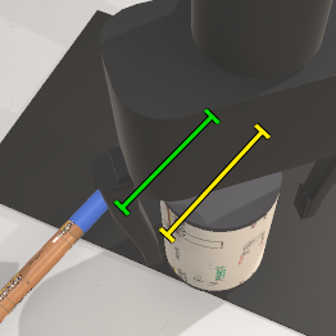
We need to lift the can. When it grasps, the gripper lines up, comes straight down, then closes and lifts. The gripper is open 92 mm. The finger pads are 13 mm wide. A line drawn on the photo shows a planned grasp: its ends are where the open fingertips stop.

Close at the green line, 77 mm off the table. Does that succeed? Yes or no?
No
